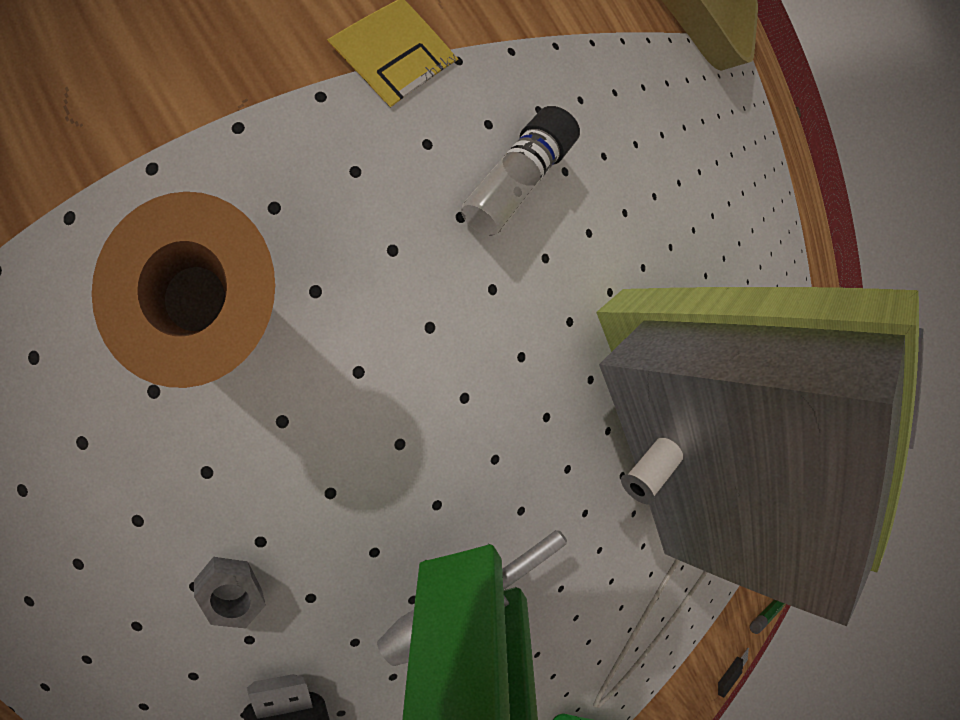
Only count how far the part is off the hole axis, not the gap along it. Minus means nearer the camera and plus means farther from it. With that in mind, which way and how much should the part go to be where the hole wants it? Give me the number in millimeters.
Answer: -2.8 mm

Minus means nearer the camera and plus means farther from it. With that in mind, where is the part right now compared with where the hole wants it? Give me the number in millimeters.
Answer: +2.8 mm

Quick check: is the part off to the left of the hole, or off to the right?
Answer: It's off to the left.

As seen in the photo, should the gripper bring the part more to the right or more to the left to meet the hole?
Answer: It should bring it more to the right.

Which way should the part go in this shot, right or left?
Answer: It should go right.

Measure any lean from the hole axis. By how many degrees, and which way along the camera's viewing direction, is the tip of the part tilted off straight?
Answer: 9° toward the camera

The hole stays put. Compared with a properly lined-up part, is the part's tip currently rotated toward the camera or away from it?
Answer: The tip is rotated 9° toward the camera.

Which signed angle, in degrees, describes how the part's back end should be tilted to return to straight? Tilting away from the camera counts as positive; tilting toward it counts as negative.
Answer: -9°

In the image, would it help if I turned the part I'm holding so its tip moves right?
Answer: No

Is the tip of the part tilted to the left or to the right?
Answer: The tip is tilted to the right.

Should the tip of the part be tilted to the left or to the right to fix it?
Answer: The tip should be tilted to the left.
